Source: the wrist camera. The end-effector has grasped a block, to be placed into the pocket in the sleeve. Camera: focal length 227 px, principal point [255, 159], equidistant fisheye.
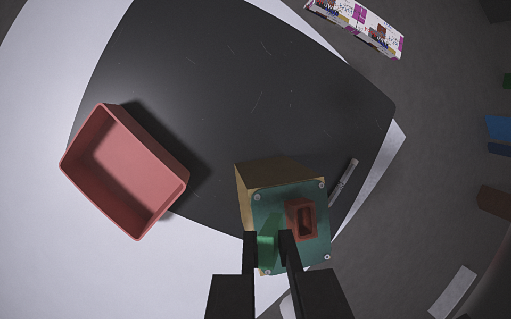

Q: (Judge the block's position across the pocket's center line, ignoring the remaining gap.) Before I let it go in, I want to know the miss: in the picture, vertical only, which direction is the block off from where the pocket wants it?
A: Up
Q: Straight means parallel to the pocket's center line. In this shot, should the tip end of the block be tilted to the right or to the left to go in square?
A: It should be tilted to the left.
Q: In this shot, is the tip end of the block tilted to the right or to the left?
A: It's tilted to the right.
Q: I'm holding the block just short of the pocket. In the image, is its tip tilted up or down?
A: Up
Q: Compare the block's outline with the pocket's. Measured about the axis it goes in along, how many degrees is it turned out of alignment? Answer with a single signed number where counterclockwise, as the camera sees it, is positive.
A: -6.1 degrees
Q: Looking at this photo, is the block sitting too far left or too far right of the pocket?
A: It's sitting too far left.
